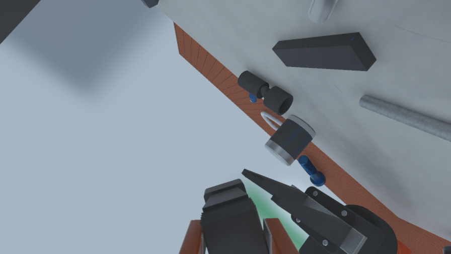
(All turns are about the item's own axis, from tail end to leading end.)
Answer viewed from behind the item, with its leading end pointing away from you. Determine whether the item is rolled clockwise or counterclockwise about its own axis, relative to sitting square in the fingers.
Counterclockwise
